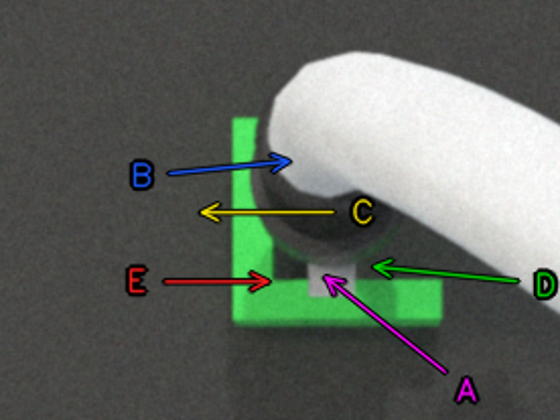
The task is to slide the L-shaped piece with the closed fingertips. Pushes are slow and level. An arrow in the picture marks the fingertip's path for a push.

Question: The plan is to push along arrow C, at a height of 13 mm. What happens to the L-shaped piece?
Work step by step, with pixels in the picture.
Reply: The push goes from (333, 212) to (202, 212).
In the picture, it goes mostly left.
The center of mass is at (300, 260).
The push's line passes above the center of mass.
Pushing left, above the center of mass, turns it counterclockwise.
Answer: It slides, and turns counterclockwise by about 20° (seen from above).
